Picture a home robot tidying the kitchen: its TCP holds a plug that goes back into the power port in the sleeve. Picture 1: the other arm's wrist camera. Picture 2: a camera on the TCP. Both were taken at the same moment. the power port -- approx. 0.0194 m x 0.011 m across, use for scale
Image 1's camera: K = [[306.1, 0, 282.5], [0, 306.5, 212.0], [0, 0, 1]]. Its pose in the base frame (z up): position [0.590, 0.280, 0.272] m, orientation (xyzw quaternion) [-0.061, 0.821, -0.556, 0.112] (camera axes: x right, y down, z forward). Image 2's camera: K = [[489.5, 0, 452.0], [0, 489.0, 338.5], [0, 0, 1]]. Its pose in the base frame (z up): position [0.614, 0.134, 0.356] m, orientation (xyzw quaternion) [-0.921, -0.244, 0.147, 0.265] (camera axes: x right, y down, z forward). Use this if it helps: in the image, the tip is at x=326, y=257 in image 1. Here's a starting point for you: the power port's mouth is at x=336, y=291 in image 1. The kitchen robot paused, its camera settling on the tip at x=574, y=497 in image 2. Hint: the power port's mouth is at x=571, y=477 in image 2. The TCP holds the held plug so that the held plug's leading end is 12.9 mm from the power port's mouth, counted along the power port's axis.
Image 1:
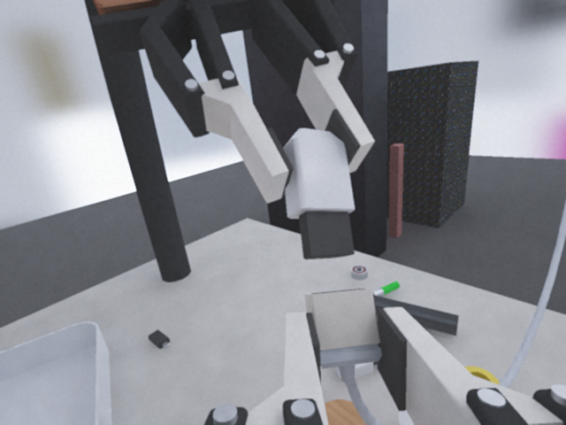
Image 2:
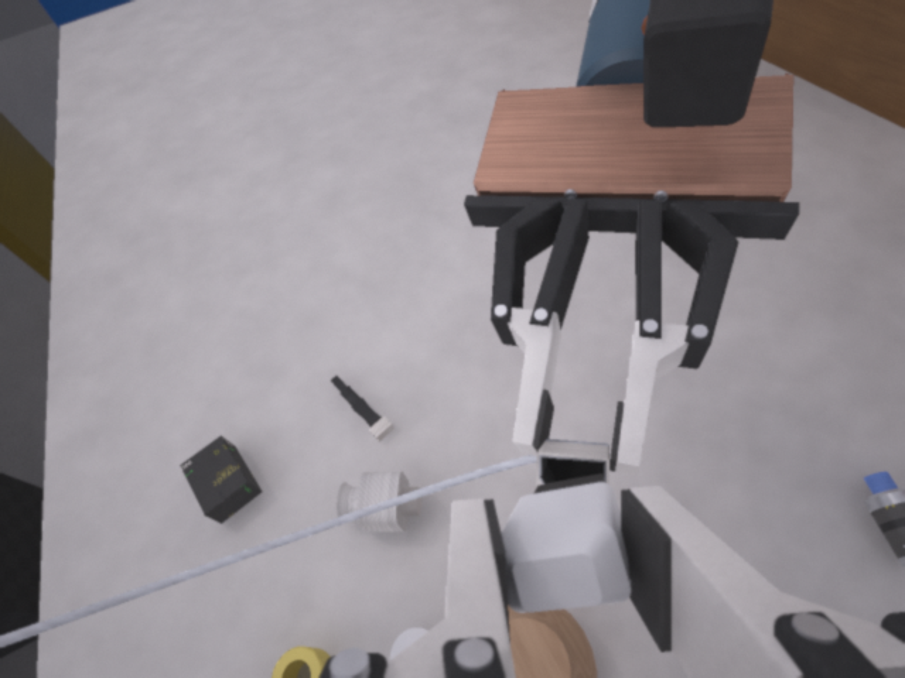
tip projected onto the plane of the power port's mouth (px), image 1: x=330, y=291

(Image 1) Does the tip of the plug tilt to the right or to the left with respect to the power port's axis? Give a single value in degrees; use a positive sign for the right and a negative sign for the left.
0

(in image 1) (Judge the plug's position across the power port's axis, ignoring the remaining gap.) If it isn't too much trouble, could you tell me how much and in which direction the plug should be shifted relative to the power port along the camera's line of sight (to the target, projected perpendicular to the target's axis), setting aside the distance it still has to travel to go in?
1.7 mm toward the camera

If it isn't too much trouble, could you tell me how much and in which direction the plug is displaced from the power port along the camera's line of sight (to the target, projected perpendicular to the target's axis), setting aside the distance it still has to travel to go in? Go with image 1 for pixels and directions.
1.7 mm away from the camera
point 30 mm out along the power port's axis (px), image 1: x=326, y=212

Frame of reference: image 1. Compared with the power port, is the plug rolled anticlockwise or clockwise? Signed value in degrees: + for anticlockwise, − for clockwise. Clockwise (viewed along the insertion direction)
+16
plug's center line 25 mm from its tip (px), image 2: x=567, y=529
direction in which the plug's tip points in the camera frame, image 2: [0.30, 0.00, 0.95]

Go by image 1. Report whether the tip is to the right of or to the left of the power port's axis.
left
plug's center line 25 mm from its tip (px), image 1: x=318, y=195
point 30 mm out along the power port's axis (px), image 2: x=563, y=508
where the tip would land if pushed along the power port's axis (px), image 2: x=577, y=484

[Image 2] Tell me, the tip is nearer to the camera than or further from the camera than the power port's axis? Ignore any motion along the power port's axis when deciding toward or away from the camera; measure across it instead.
further
